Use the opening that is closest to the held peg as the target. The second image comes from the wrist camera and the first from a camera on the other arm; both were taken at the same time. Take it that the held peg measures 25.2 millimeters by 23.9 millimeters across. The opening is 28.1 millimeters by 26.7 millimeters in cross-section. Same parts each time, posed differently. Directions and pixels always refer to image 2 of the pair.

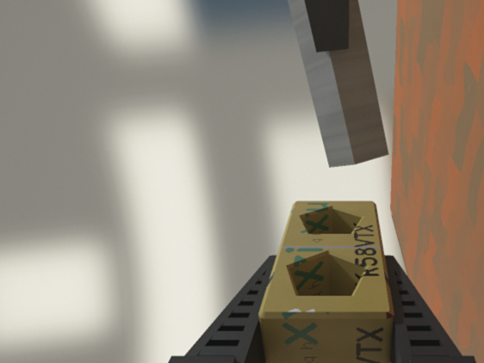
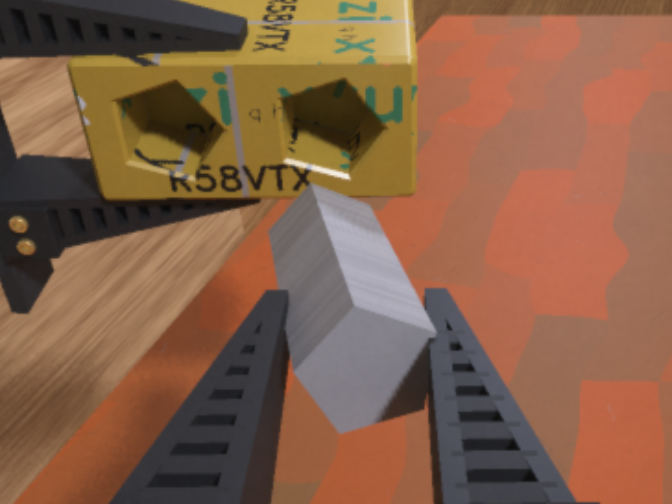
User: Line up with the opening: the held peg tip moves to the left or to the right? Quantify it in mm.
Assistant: 1.2 mm left
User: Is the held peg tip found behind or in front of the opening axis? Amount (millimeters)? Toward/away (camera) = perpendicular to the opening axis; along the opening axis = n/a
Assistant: 12.5 mm behind
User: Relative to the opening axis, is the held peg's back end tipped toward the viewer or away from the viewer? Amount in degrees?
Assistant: 15° toward
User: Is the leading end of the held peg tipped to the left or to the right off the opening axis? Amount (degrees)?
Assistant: 9° left
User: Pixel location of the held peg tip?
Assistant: (322, 232)

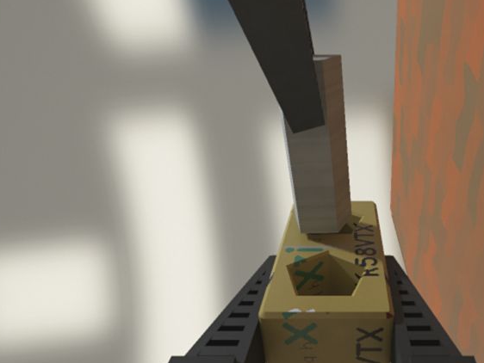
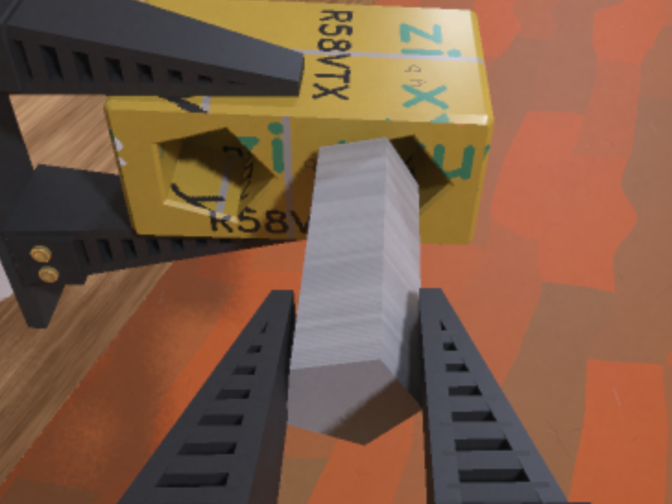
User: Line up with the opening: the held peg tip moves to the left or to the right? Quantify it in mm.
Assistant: 6.2 mm right
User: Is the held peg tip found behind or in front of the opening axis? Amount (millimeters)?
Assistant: 3.8 mm in front
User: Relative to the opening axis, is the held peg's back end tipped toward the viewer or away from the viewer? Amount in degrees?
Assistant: 4° toward
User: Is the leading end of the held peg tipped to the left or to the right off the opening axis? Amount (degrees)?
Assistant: 1° right
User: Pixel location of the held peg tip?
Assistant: (362, 179)

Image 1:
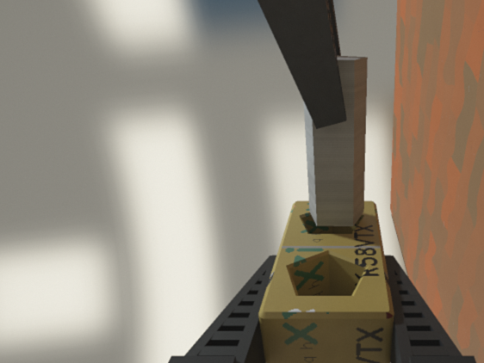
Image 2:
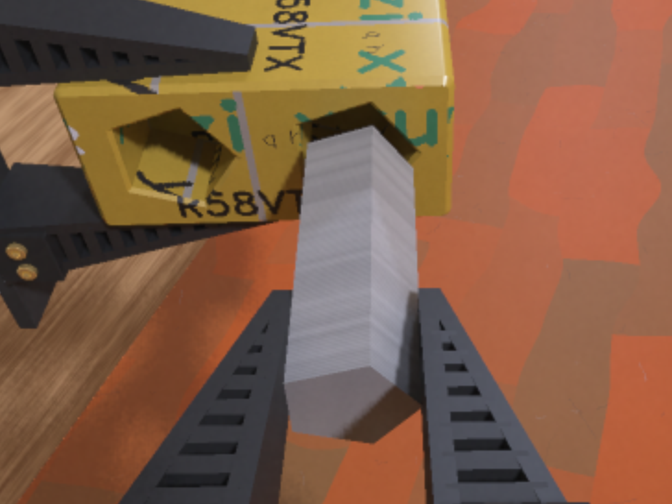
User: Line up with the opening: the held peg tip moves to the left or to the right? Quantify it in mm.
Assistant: 0.7 mm left
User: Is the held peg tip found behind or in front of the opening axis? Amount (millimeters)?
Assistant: 2.2 mm behind
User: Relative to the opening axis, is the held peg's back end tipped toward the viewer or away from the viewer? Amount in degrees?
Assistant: 0°
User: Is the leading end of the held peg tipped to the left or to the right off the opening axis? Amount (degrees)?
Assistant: 0°
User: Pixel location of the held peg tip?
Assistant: (356, 169)

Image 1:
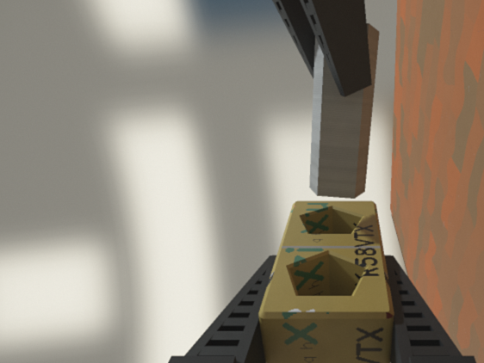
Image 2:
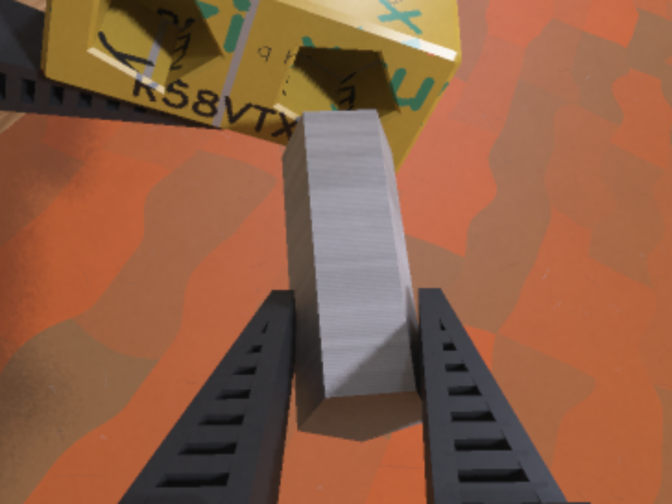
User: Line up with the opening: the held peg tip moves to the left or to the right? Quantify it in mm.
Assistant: 0.9 mm left
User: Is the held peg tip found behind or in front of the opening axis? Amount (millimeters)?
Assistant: 3.0 mm behind
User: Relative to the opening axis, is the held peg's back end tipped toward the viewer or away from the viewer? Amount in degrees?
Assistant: 7° away
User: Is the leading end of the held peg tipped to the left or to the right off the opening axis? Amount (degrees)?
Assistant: 8° left
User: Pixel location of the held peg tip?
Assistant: (337, 143)
